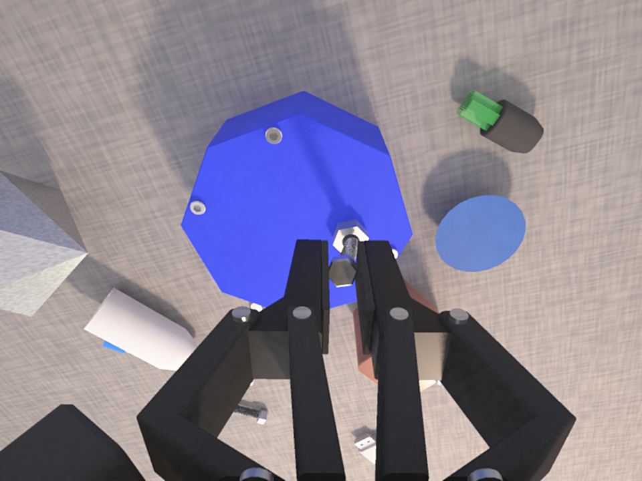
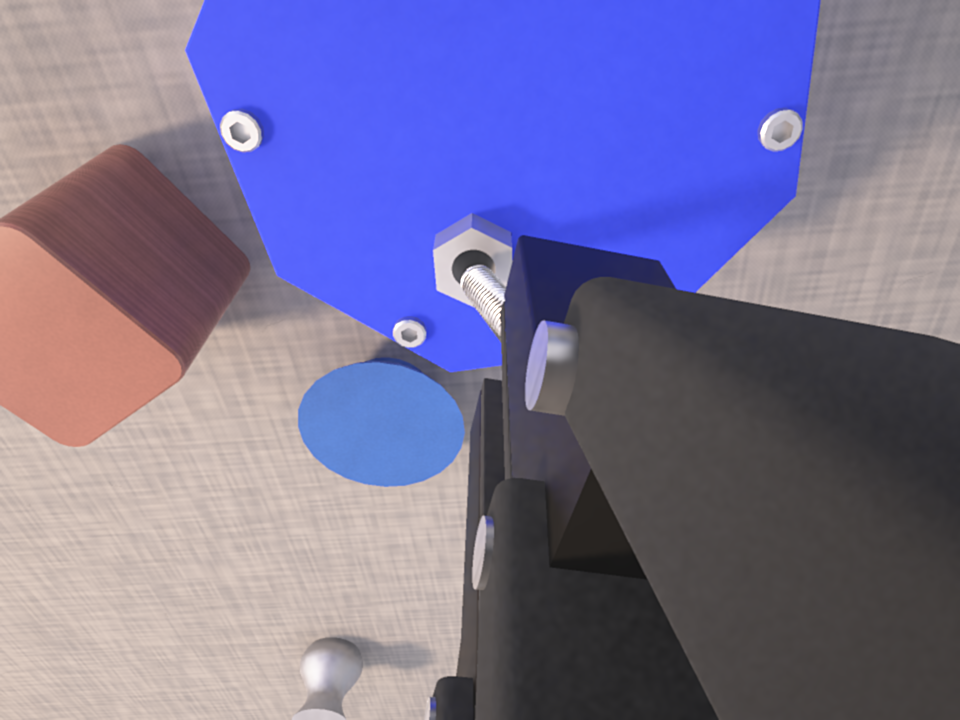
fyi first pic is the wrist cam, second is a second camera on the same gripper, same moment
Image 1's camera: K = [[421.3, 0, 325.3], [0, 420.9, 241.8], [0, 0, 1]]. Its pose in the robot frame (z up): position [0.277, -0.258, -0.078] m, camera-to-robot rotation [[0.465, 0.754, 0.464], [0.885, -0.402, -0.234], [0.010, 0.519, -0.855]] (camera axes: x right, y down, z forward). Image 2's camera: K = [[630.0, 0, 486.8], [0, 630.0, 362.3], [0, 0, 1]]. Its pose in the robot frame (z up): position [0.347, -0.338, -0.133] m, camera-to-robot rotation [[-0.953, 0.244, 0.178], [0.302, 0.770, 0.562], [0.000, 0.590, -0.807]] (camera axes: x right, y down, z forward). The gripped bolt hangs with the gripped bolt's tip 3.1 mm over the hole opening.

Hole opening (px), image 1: (350, 241)
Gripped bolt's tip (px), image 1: (352, 244)
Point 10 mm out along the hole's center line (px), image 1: (352, 254)
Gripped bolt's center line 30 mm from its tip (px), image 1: (344, 265)
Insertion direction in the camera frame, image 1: [-0.01, -0.52, 0.85]
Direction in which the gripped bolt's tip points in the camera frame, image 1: [0.15, -0.24, 0.96]
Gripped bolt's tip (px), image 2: (476, 280)
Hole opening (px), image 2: (473, 269)
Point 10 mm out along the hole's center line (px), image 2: (472, 299)
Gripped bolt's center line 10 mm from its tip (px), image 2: (496, 304)
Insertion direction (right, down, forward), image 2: [0.00, -0.59, 0.81]
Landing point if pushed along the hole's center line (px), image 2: (477, 272)
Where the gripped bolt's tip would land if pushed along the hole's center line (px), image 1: (351, 240)
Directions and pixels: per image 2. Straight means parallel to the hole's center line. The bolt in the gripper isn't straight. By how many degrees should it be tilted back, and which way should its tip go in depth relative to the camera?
7°, tip toward the camera
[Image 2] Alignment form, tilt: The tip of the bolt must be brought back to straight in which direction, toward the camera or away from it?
The tip must be brought back 7° toward the camera.
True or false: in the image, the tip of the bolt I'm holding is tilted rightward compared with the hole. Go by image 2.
False
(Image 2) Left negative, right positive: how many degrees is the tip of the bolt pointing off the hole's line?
-18°
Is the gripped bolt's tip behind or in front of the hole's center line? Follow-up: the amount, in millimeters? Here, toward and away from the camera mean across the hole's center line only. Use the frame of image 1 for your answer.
In front, 0.6 mm
